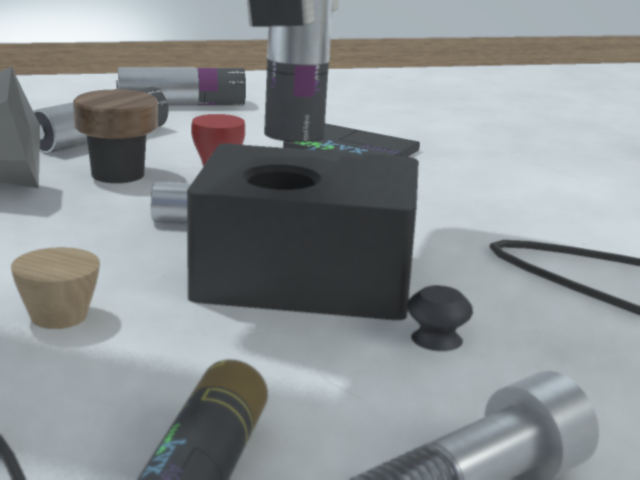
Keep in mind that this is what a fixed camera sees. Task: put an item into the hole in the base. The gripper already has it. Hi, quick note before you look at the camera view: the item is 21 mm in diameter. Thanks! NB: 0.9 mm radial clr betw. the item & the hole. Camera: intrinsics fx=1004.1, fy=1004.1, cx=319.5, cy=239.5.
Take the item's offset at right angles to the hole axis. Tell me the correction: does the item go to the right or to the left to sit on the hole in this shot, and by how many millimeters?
To the left, 3.7 millimeters

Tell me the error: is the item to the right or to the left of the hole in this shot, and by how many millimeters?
To the right, 3.7 millimeters

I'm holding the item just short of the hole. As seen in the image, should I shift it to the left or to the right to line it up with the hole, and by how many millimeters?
To the left, 3.7 mm

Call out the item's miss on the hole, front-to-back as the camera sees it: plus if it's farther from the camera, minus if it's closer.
+15.6 mm

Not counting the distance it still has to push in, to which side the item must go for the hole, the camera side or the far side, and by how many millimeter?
To the camera side, 15.6 mm.

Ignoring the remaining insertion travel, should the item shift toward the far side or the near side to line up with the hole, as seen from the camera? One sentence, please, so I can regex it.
It should shift toward the near side.

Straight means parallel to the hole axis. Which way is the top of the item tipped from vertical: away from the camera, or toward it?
away
